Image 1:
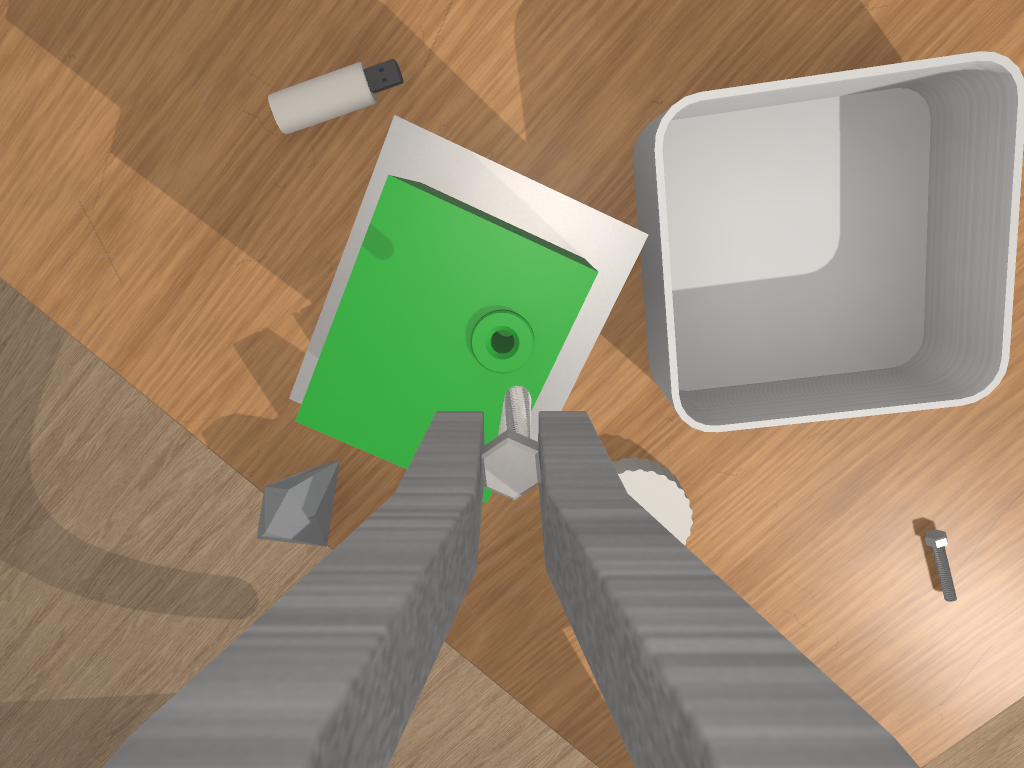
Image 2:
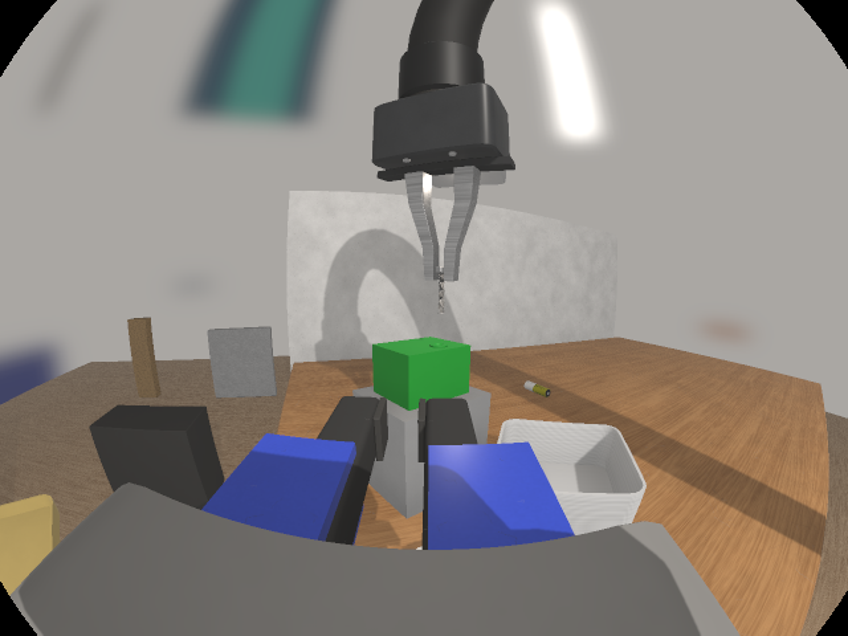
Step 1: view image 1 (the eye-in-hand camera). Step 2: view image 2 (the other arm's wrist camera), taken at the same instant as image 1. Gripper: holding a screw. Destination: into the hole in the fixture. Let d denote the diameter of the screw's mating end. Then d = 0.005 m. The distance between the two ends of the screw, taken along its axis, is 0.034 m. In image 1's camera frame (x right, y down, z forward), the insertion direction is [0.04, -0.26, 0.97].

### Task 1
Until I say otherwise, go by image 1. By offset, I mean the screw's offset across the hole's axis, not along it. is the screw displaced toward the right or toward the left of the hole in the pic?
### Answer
toward the right
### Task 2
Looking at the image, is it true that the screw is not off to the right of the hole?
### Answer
No
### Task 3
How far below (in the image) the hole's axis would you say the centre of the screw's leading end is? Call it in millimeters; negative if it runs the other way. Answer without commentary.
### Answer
5.4
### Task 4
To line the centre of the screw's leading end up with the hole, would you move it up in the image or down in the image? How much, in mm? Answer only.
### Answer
Up, 5.4 mm
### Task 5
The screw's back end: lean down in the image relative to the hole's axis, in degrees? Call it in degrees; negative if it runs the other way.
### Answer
0
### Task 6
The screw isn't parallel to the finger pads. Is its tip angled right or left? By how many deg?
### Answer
Right, 2°
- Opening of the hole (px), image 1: [502, 342]
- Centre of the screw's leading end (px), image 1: [517, 398]
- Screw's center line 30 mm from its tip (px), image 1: [511, 459]
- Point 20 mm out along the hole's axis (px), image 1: [496, 364]
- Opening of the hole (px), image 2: [438, 344]
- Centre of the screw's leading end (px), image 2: [441, 313]
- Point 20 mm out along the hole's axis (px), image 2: [439, 317]
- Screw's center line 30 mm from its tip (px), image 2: [441, 272]
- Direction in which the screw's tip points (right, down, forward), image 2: [-0.01, 0.99, 0.14]
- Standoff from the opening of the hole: 24.1 mm
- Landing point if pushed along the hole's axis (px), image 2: [440, 345]
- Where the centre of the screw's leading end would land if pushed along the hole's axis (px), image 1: [520, 367]
